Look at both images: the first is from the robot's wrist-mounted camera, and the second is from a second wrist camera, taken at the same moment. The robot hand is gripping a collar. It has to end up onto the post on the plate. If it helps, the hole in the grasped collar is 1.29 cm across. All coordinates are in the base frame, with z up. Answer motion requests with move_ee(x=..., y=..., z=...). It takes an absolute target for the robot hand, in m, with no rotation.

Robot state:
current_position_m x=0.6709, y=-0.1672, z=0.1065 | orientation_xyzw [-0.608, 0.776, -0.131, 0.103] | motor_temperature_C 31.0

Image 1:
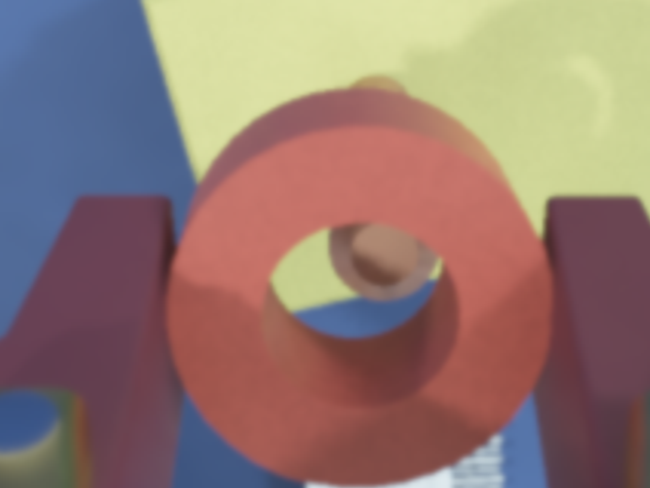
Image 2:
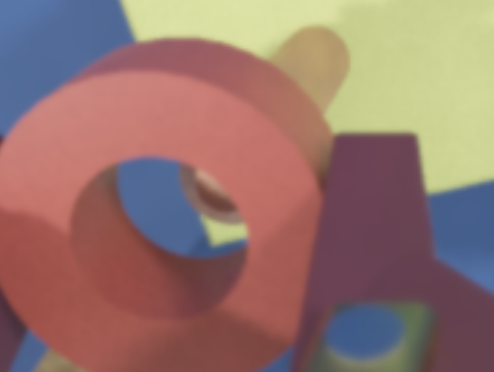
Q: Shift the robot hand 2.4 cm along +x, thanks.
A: move_ee(x=0.6949, y=-0.1672, z=0.1065)
